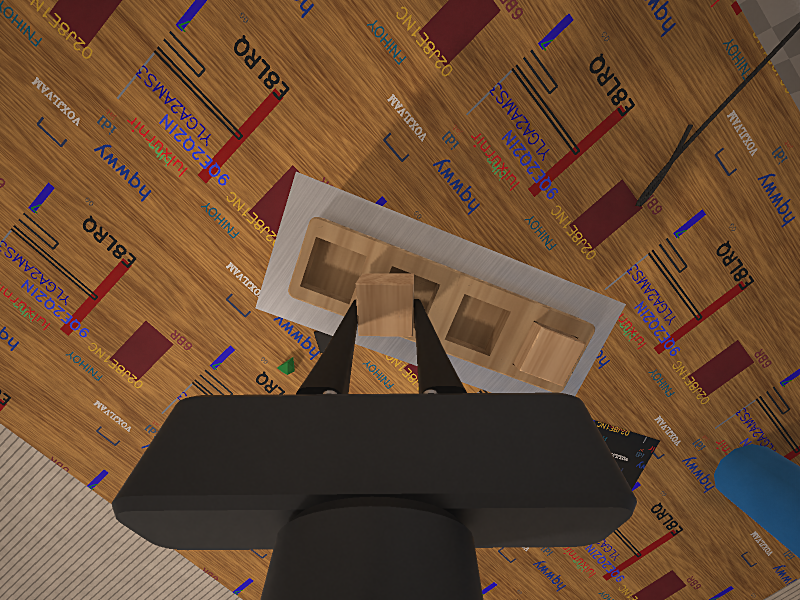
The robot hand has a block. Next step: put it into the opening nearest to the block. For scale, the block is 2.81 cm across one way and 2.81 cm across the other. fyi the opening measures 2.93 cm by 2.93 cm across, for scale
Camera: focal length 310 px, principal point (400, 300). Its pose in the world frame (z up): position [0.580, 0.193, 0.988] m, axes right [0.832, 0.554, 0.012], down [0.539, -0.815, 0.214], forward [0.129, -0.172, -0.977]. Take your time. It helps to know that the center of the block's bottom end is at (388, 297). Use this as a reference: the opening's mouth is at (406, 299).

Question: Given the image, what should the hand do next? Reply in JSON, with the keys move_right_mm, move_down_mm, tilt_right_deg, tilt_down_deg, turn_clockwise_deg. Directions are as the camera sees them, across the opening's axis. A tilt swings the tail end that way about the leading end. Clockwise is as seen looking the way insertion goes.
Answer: {"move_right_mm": 10.3, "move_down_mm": 1.5, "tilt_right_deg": 4, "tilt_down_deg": -7, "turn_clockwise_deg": 21}
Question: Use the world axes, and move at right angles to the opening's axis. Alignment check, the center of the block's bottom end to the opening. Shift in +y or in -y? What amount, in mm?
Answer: +y, 4 mm
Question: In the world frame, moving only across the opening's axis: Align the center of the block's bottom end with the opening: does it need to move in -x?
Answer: No
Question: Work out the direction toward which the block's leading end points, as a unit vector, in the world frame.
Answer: [-0.01, 0.13, -0.99]
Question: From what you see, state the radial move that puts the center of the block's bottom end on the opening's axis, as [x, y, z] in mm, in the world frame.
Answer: [9.4, 4.4, 0.0]
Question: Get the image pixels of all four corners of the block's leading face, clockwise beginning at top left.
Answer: (363, 274), (412, 274), (412, 320), (365, 319)
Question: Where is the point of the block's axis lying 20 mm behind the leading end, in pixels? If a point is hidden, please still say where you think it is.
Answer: (385, 310)
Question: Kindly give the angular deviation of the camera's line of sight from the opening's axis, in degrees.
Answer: 12 deg
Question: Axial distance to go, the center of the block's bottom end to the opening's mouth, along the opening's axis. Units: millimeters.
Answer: Unclear when looking along the axis: about 0 to 17 mm. A side view would settle it.
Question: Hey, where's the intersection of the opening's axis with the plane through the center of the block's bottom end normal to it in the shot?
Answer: (407, 300)
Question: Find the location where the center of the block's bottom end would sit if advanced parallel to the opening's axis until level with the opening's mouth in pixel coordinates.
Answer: (388, 296)
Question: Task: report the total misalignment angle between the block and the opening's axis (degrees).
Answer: 8 deg
